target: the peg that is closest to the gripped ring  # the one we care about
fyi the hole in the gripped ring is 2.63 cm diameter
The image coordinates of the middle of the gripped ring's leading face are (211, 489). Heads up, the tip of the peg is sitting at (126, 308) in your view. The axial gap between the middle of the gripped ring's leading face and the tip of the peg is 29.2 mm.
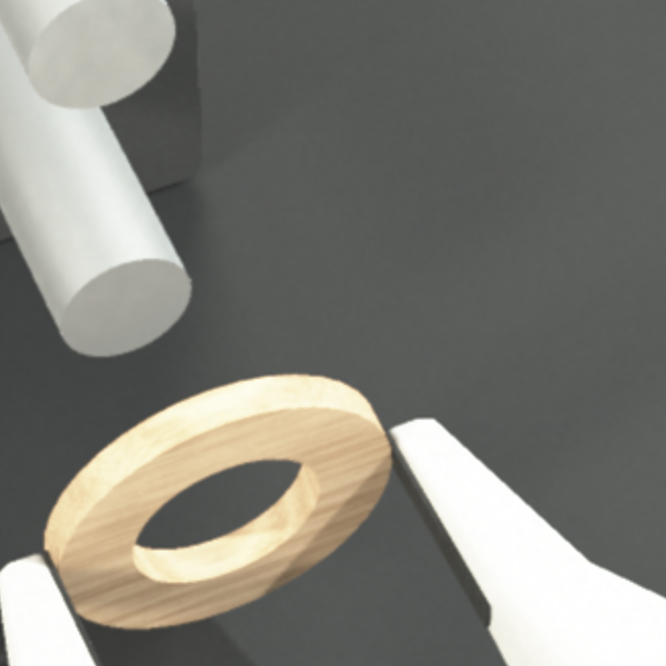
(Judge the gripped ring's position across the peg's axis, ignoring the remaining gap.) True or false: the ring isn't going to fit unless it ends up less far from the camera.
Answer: True
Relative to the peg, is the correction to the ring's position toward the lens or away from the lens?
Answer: Toward the lens
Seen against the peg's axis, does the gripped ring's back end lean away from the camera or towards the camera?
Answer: Away
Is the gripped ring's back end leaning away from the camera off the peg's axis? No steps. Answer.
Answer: Yes
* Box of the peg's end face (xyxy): [61, 258, 190, 356]
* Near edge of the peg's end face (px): (107, 269)
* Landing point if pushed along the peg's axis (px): (131, 329)
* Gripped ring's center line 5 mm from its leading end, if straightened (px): (225, 518)
